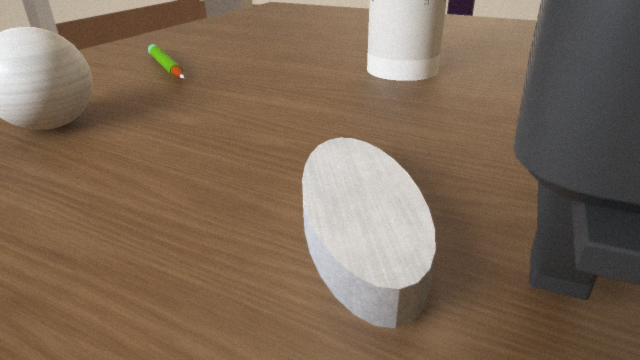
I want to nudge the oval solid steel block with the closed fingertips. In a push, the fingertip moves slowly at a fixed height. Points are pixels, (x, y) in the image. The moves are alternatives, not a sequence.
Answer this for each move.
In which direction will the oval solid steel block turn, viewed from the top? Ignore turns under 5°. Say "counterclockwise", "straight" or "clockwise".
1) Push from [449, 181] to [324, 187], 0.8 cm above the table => counterclockwise
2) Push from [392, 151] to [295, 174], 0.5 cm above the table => counterclockwise
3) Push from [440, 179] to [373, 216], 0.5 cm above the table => straight
